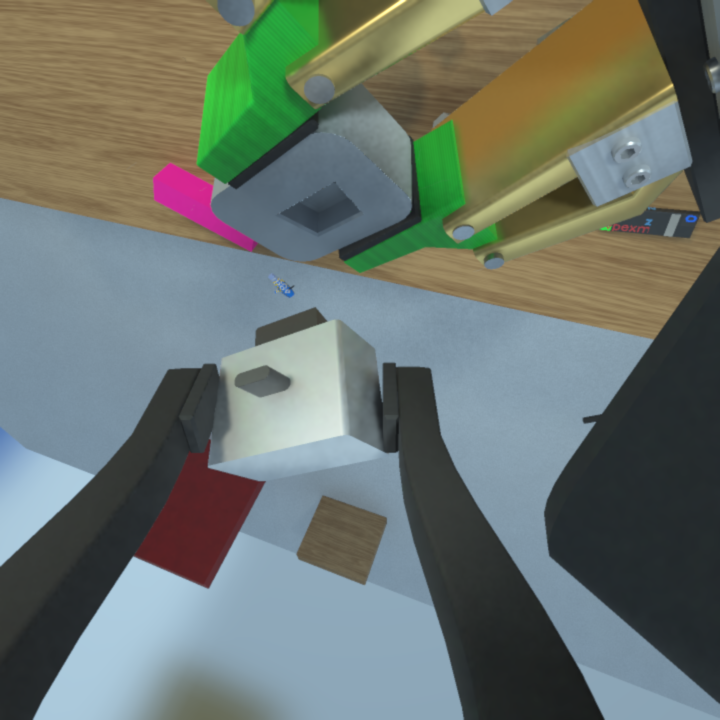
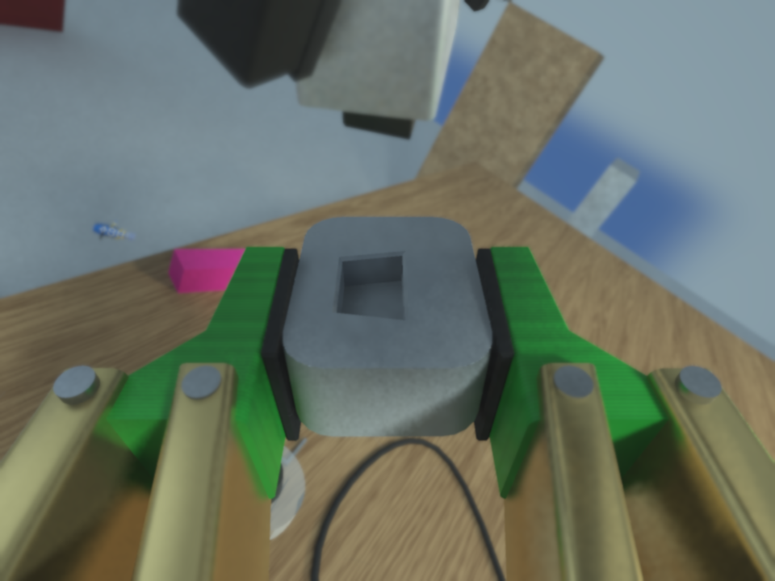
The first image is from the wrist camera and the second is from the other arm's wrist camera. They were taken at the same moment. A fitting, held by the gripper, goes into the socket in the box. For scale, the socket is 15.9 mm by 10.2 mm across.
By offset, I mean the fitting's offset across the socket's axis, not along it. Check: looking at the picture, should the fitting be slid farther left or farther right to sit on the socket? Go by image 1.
Farther right
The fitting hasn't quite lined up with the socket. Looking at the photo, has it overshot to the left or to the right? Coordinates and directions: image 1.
It has overshot to the left.
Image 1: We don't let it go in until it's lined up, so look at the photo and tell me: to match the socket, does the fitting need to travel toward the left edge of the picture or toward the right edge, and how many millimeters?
Toward the right edge, 3.3 mm
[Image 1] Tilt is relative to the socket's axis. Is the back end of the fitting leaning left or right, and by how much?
Right, 4°
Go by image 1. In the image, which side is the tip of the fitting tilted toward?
Left
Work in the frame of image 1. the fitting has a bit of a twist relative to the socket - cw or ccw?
cw
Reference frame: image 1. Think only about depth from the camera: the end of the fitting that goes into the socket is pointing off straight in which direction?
Away from the camera
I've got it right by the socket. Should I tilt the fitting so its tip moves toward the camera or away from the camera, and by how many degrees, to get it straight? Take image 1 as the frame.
Tip toward the camera, 6°
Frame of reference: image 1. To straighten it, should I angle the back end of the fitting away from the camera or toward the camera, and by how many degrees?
Away from the camera, 6 degrees
